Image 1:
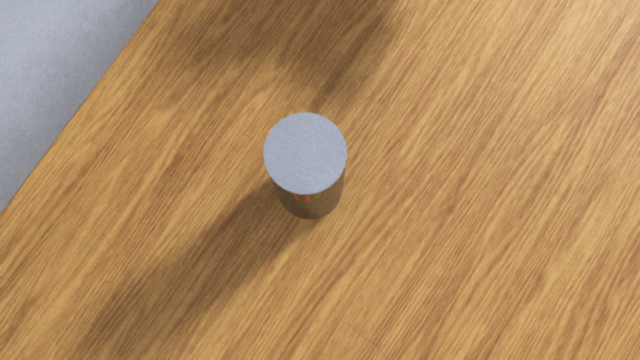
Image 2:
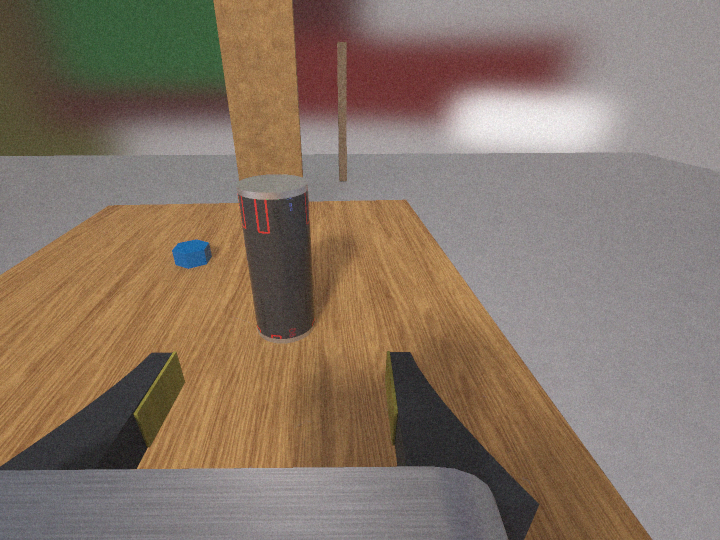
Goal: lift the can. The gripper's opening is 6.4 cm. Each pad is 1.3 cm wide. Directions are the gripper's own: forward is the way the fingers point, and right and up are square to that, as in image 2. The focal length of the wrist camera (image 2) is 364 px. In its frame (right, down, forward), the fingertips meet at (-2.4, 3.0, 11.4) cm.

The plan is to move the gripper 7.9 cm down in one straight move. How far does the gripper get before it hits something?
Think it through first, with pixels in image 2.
Path of the gripper's tip: (284, 366) to (300, 508)
Height above the table: 12.6 cm to 4.8 cm
Nothing is in the way.
Answer: All the way

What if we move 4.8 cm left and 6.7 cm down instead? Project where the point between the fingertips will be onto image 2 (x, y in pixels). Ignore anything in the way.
(177, 493)

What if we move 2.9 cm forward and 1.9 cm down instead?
(299, 353)
